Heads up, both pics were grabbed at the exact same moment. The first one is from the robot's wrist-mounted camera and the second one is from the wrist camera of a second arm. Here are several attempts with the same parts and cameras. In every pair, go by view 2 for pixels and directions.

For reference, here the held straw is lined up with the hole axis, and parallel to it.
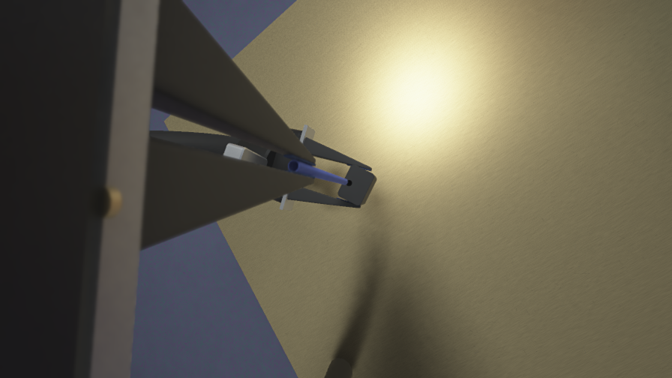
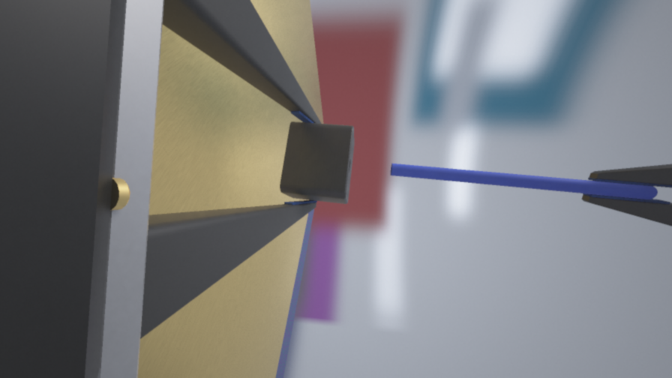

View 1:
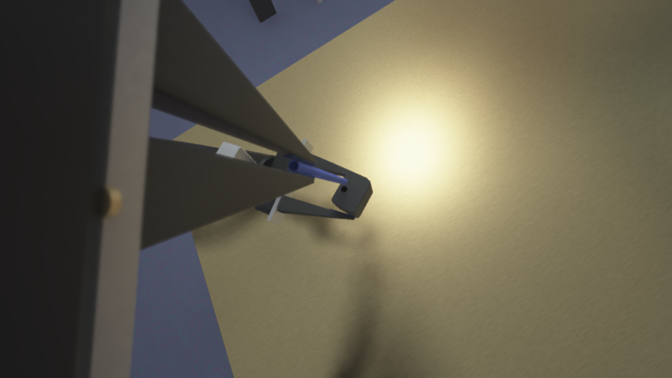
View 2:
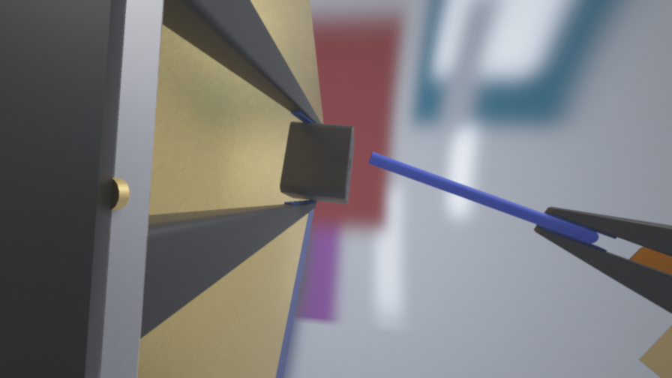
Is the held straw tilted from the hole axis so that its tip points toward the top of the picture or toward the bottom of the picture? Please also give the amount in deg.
Up, 14.8 degrees
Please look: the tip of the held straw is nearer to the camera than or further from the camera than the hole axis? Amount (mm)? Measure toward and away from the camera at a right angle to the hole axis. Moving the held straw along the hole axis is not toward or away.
Further, 2 mm
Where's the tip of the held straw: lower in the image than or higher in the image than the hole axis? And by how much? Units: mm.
Higher, 5 mm
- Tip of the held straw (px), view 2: (370, 157)

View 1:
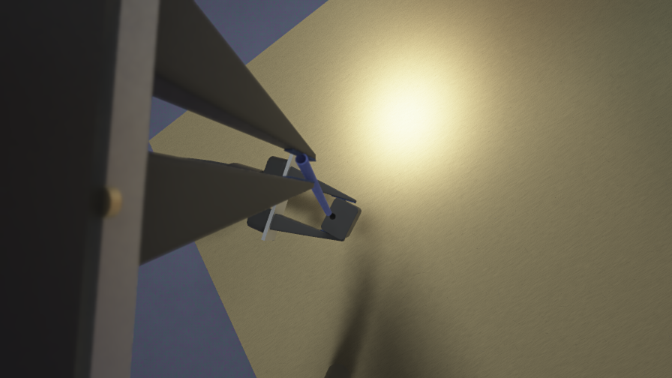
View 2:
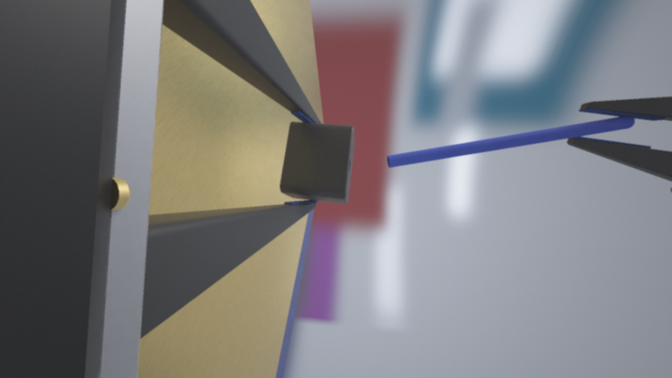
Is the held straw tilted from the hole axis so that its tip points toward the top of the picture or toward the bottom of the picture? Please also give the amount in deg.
Down, 14.5 degrees
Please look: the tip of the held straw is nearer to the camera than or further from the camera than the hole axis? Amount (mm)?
0 mm
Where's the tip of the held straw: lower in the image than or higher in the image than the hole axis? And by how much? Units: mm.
Higher, 4 mm
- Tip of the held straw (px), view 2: (388, 161)

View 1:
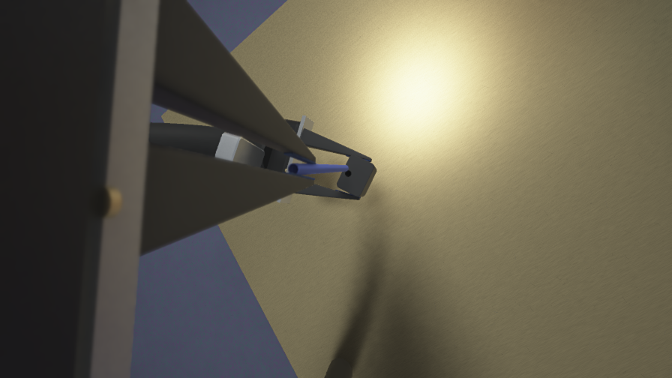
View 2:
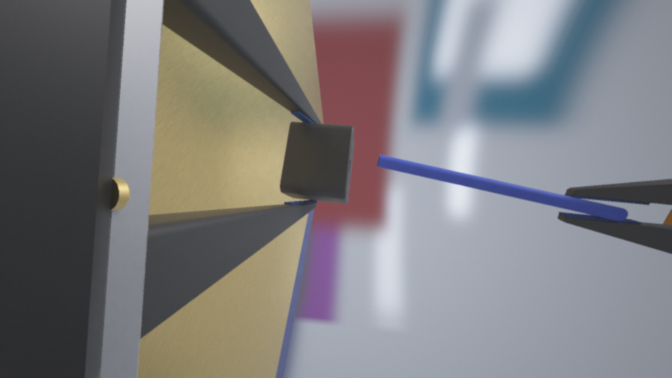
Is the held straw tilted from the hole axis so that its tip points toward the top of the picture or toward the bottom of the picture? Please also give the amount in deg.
Up, 7.6 degrees
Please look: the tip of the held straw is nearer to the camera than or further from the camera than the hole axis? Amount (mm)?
0 mm
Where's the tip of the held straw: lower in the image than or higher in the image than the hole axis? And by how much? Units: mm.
Higher, 4 mm
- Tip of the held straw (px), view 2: (378, 160)

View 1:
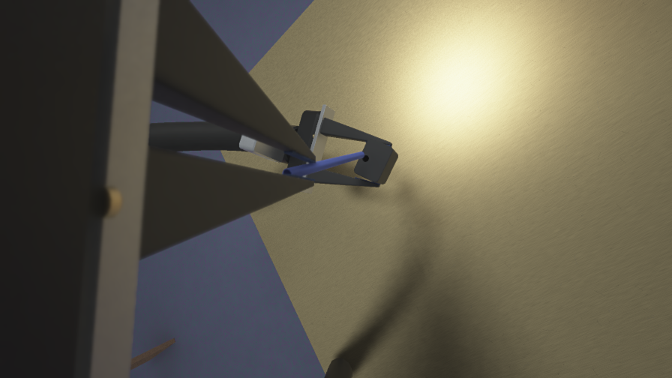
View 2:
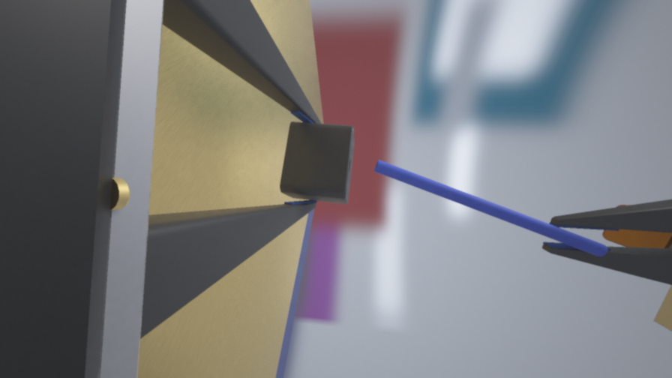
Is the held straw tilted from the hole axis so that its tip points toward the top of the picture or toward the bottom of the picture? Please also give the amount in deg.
Up, 15.6 degrees
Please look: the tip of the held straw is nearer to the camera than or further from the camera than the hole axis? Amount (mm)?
0 mm
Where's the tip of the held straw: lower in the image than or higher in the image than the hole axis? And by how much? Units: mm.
Higher, 1 mm
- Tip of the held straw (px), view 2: (376, 165)

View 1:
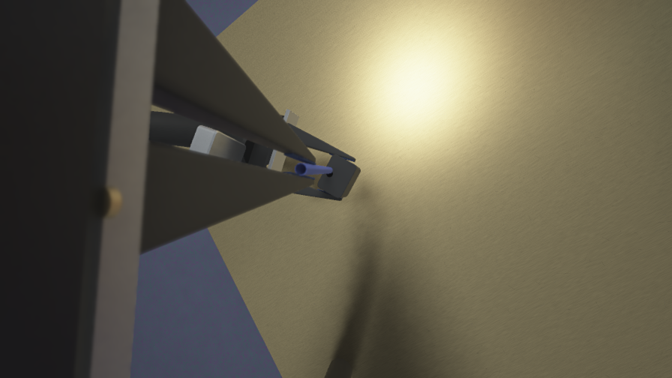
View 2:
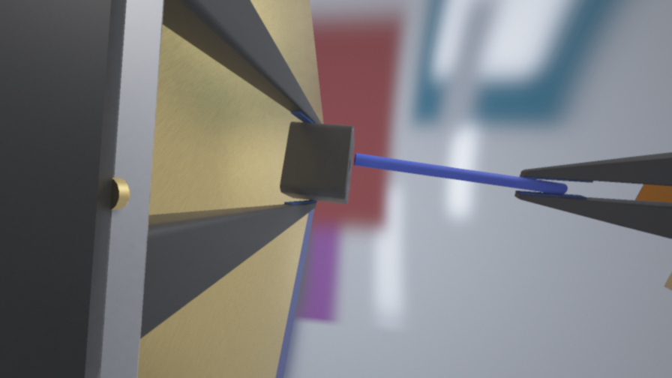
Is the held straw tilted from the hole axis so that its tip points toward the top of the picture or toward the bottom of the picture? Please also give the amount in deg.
Up, 3.0 degrees
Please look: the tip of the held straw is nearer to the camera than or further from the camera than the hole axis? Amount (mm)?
0 mm
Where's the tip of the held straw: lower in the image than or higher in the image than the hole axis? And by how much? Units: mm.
Higher, 4 mm
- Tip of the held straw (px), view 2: (354, 159)
